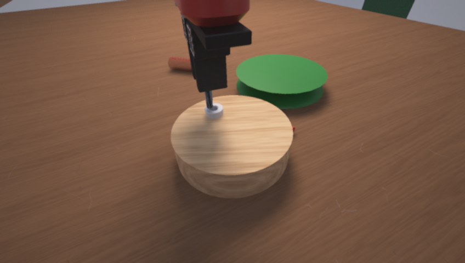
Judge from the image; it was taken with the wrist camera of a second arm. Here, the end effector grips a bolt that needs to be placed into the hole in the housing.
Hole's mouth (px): [213, 108]
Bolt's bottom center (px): [210, 107]
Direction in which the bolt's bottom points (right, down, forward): [0.03, 0.76, 0.65]
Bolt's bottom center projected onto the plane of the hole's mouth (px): [210, 107]
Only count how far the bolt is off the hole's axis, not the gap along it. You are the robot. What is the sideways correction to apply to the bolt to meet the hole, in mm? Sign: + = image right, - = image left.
+3 mm
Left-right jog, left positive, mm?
-3 mm
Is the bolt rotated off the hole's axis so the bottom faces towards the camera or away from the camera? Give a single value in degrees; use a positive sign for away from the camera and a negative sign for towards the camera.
0
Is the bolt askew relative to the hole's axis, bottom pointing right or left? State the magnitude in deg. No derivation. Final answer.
0 degrees
